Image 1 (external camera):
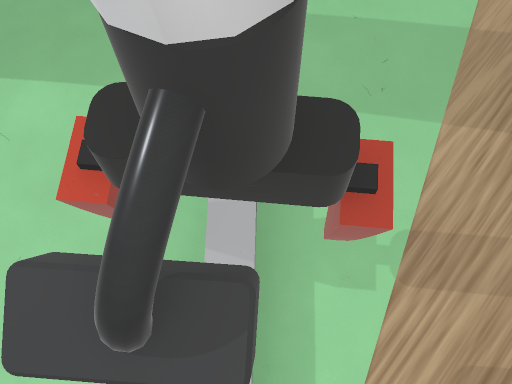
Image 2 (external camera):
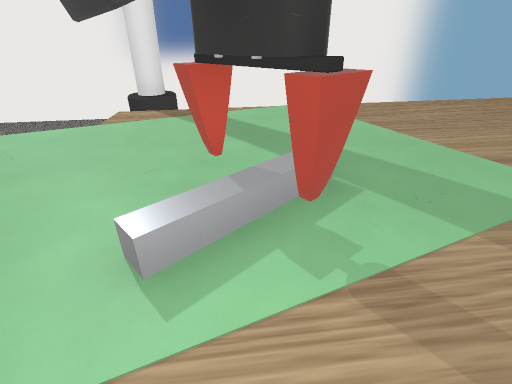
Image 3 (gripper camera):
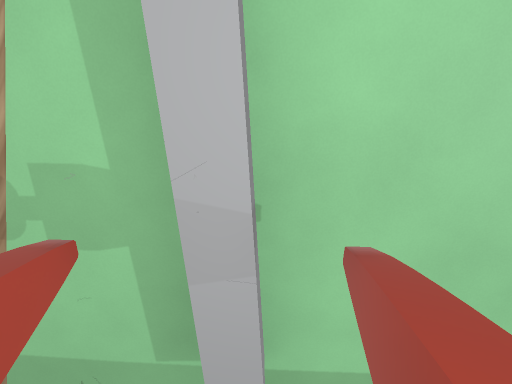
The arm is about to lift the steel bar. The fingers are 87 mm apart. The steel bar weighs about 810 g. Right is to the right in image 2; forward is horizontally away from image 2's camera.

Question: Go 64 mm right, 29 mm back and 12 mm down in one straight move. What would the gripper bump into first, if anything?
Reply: The steel bar
